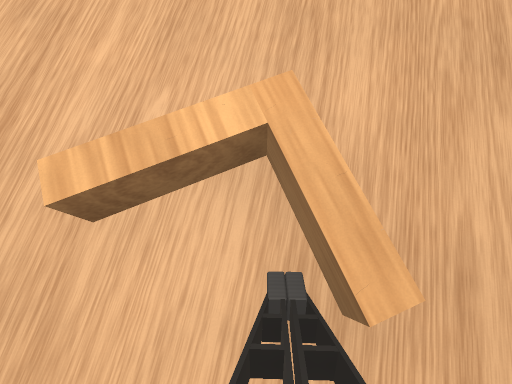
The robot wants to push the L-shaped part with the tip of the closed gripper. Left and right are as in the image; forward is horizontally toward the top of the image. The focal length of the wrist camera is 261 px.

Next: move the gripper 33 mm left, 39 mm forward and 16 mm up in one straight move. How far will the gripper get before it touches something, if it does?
All the way

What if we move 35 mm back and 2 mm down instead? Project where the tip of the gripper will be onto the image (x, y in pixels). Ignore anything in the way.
(286, 372)

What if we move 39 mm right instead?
(371, 281)
